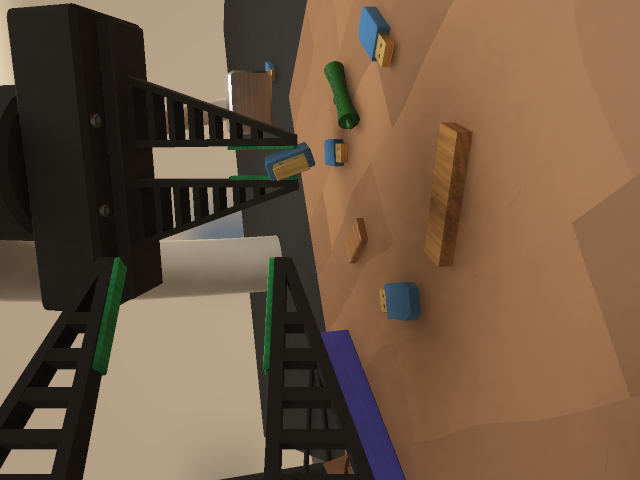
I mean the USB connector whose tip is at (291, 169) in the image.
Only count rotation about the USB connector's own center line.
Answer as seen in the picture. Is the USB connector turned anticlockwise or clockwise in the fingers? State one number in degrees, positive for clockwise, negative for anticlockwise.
-19

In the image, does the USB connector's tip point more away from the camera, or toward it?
Toward

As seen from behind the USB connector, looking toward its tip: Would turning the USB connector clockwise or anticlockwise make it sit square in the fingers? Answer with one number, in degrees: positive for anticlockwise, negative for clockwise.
19

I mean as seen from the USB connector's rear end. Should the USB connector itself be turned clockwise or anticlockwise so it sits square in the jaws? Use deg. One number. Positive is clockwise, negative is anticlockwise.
-19
